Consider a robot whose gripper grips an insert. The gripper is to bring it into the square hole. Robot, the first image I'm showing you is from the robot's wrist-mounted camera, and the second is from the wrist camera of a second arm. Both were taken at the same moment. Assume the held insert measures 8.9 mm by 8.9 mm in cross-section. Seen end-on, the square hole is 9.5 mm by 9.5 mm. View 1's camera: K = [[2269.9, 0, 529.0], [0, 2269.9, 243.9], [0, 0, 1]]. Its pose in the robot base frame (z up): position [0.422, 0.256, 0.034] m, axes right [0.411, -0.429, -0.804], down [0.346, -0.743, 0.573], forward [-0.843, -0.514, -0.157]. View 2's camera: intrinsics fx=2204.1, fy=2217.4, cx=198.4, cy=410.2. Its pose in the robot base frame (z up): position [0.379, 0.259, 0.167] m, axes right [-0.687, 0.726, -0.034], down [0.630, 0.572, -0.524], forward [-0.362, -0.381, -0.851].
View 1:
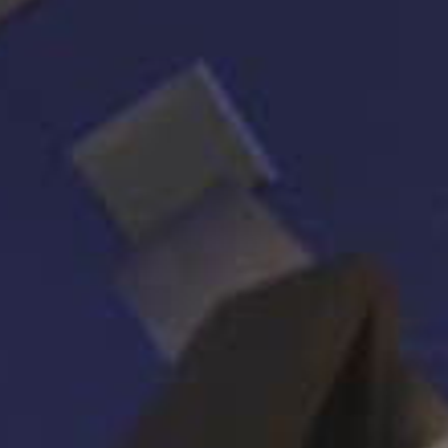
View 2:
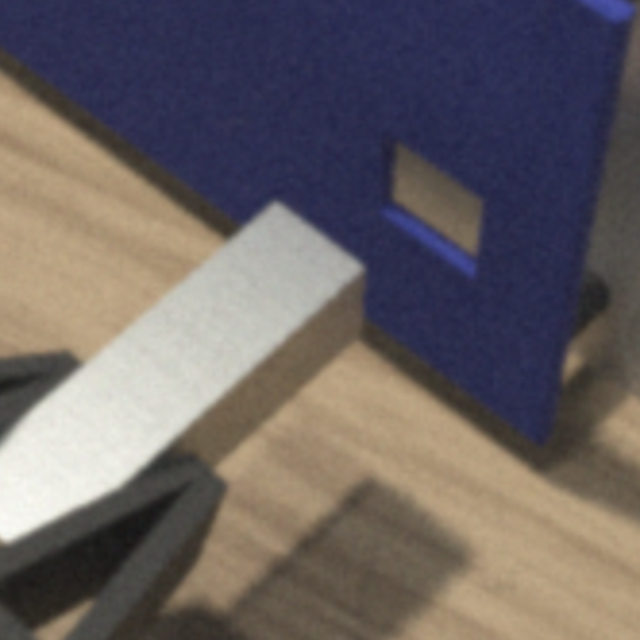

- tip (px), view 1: (205, 274)
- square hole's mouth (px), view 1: (173, 169)
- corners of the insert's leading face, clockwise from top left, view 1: (100, 262), (231, 171), (306, 285), (181, 374)
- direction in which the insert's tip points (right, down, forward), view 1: [-0.42, -0.36, 0.84]
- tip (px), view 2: (319, 269)
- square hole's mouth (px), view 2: (429, 206)
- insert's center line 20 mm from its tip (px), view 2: (132, 433)
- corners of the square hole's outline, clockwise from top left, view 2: (385, 136), (480, 202), (471, 274), (381, 210)
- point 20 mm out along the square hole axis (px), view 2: (257, 365)
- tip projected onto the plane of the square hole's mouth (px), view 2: (418, 178)
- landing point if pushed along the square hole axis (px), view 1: (150, 207)
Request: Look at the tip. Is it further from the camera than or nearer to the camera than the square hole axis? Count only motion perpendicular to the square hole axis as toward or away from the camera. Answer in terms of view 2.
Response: nearer
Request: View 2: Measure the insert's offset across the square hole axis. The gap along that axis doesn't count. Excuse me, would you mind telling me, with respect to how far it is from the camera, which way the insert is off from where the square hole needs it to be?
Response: Too near the camera
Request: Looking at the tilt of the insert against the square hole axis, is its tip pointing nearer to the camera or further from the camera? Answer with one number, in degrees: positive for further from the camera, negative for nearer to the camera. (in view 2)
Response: 0
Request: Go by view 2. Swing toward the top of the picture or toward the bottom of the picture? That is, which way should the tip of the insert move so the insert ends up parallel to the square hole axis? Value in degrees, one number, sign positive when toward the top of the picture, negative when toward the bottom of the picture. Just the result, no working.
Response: 1
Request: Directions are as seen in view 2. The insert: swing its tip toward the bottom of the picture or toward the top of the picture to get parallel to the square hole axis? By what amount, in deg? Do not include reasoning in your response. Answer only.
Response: up, 1°
